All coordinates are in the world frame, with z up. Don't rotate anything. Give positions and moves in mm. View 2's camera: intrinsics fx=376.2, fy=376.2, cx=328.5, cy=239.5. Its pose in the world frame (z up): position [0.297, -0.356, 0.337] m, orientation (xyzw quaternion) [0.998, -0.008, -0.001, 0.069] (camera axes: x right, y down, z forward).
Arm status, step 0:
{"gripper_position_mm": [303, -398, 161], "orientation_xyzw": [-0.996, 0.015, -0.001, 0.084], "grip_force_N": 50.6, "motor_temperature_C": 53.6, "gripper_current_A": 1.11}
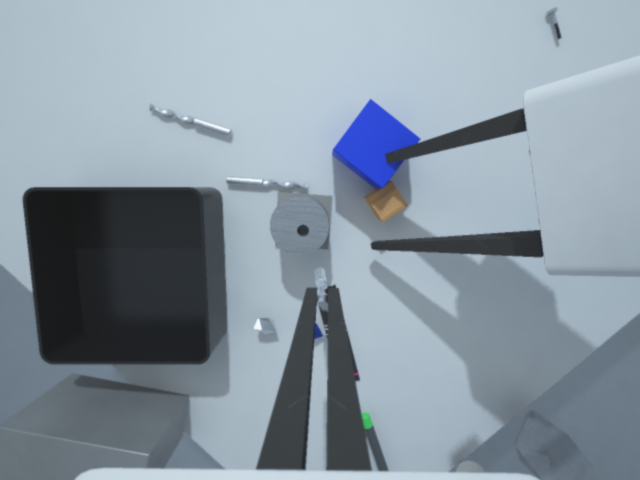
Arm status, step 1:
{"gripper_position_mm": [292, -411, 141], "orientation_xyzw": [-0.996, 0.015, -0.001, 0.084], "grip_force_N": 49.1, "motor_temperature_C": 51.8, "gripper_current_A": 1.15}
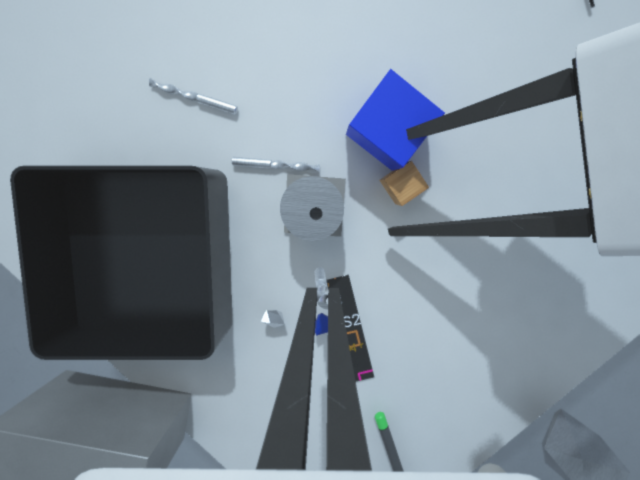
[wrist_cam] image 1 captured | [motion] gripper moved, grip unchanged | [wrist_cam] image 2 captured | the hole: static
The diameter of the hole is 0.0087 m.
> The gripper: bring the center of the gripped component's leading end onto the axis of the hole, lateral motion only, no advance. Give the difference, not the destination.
[-2, 39, 0]
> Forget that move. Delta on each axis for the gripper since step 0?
[-11, -13, -20]
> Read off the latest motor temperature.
51.8 C
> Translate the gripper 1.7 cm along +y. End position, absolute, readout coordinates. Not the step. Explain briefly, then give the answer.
Now at [292, -411, 141]
Move by [0, 17, 0]
x: 292 + 0 = 292
y: -411 + 17 = -394
z: 141 + 0 = 141
=> [292, -394, 141]
